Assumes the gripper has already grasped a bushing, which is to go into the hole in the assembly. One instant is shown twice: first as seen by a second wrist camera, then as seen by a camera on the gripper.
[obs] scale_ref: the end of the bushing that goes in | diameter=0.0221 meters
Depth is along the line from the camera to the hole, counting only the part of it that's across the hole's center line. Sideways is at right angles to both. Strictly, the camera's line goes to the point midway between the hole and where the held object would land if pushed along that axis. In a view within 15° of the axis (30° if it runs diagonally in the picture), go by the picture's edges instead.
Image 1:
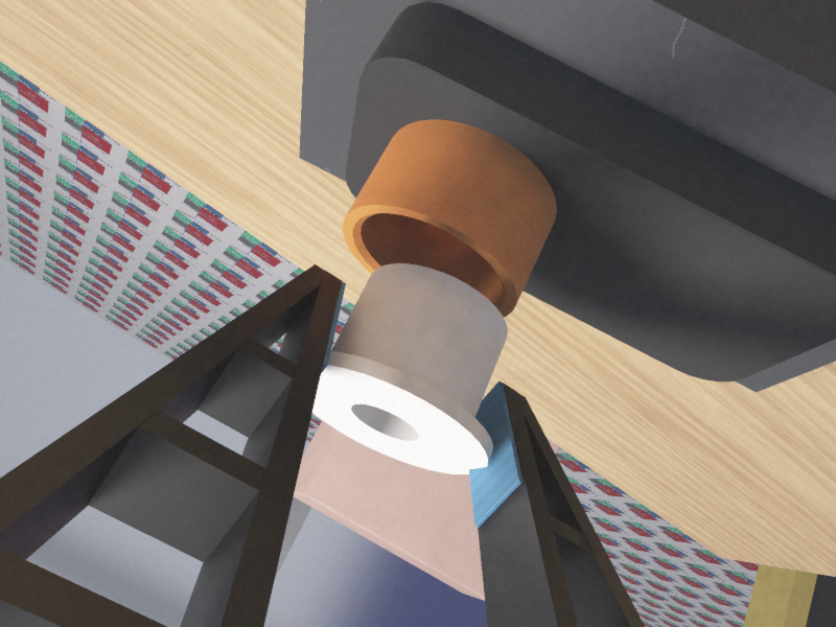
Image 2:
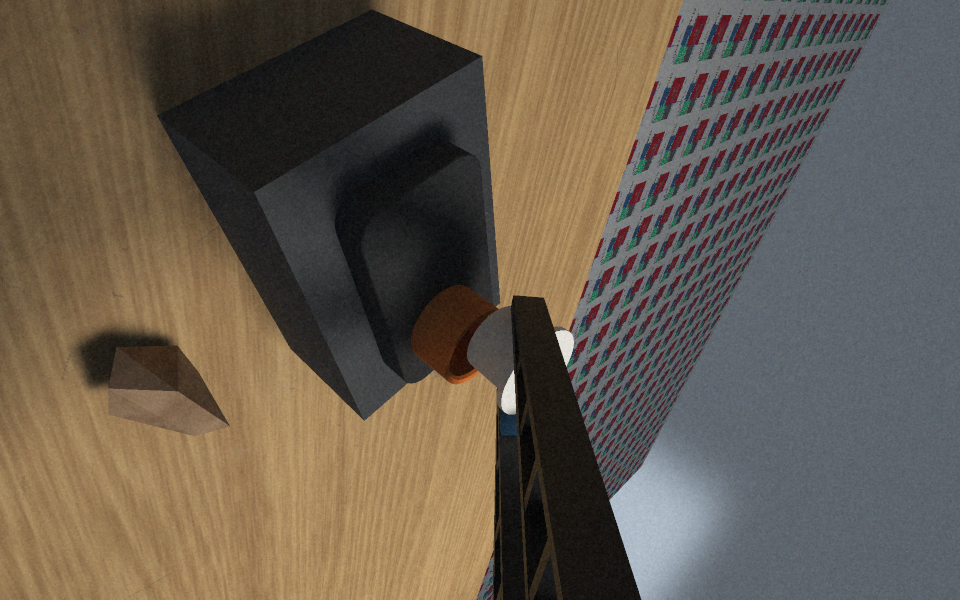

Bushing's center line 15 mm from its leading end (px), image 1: (396, 397)
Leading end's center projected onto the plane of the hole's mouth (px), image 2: (486, 330)

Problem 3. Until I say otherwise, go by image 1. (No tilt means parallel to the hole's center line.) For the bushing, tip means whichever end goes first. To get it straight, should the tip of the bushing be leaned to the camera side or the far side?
Lean it 4° to the camera side.
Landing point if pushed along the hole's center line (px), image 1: (445, 292)
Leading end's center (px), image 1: (436, 310)

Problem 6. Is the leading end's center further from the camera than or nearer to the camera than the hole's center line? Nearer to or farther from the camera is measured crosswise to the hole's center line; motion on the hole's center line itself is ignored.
Further
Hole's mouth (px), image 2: (477, 347)
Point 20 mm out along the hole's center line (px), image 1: (364, 387)
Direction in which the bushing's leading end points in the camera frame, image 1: [0.39, -0.81, 0.44]

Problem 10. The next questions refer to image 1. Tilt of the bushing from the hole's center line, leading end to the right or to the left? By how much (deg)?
Left, 2°

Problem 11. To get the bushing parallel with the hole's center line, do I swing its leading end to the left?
No
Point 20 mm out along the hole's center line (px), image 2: (525, 384)
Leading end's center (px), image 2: (494, 336)
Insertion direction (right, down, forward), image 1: [0.43, -0.82, 0.38]
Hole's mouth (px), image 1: (427, 267)

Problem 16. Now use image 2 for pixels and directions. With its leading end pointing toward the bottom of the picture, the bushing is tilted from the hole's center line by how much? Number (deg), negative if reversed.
-3

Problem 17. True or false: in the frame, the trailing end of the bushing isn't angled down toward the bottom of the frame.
False
